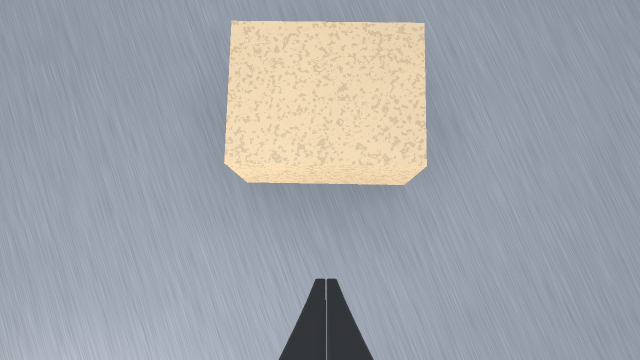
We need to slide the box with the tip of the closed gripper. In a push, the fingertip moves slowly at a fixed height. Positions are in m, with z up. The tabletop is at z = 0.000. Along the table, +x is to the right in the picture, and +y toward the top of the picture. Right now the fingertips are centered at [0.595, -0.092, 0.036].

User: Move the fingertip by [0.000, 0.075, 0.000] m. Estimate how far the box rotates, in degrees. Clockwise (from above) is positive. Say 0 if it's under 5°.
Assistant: 0

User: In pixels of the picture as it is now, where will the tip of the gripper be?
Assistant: [326, 74]

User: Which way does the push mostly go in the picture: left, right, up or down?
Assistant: up

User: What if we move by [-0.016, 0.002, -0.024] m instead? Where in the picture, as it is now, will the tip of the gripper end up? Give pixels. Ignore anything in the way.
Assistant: [284, 280]

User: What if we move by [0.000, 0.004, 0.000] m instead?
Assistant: [324, 278]

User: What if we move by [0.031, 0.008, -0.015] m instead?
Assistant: [410, 263]

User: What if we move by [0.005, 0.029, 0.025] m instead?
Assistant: [344, 193]

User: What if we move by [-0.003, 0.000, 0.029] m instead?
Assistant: [314, 300]
